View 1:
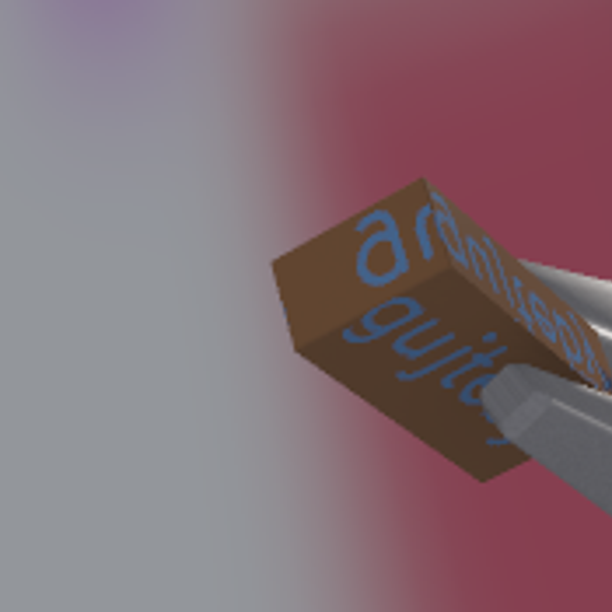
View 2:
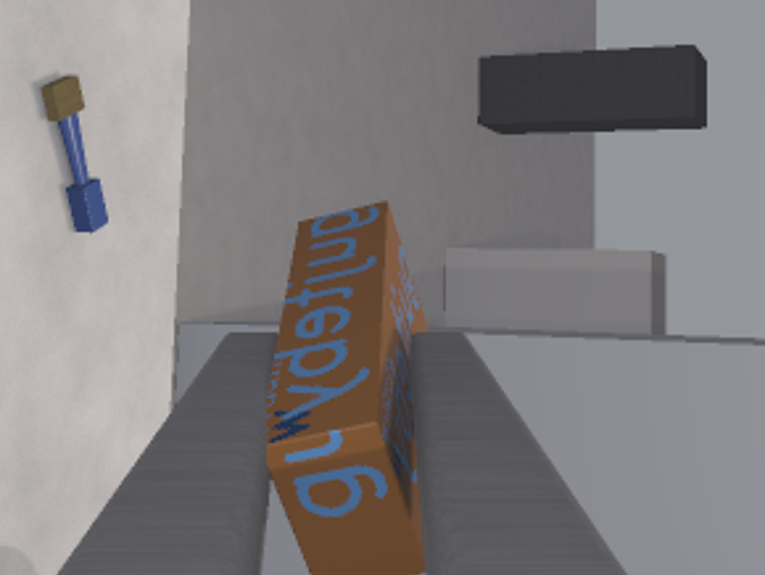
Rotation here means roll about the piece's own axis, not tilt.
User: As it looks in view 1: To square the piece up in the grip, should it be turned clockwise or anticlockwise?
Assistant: anticlockwise

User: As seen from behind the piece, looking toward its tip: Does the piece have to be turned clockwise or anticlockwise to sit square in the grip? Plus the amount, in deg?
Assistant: clockwise, 16°

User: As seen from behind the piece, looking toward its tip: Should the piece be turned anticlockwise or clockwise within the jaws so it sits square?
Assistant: clockwise

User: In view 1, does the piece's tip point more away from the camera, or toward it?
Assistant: toward
